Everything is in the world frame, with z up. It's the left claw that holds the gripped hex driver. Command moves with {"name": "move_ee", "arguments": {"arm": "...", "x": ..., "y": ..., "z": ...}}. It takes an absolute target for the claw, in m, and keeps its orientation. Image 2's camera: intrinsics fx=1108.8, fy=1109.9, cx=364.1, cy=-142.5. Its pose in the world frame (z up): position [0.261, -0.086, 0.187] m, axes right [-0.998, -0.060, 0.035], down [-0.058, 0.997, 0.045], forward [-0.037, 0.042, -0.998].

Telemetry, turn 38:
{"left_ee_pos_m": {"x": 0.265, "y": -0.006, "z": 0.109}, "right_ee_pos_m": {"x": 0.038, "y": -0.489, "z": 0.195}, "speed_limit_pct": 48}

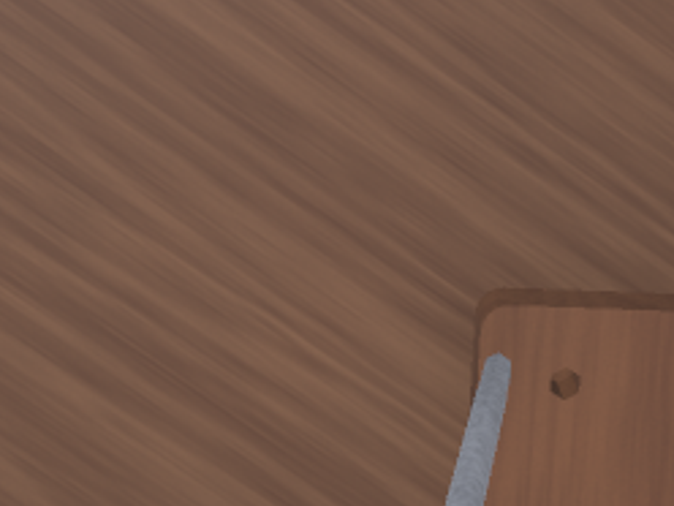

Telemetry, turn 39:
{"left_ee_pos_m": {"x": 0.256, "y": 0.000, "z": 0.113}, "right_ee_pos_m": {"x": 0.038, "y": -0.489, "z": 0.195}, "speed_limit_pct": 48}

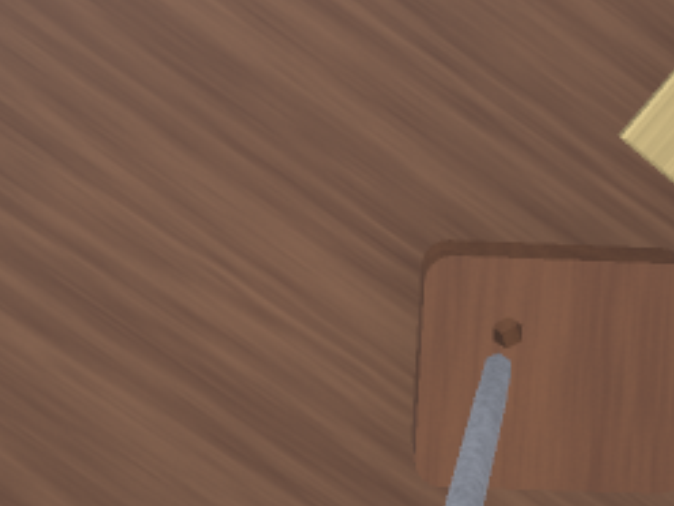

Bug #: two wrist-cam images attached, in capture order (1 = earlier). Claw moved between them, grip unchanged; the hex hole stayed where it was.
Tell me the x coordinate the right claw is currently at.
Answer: 0.038
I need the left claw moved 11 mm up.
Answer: {"name": "move_ee", "arguments": {"arm": "left", "x": 0.256, "y": 0.000, "z": 0.124}}
